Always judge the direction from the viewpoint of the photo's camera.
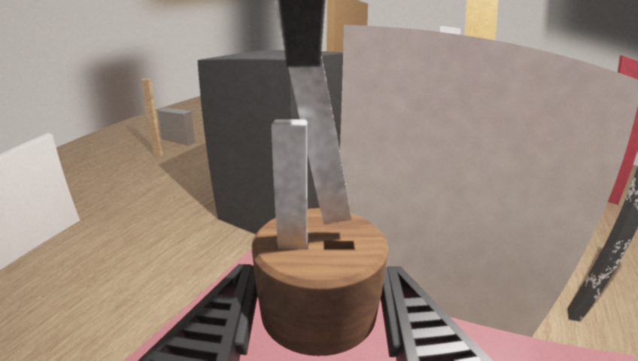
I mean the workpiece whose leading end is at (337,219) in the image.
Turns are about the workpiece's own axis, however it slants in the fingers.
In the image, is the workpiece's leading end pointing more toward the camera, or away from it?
Away
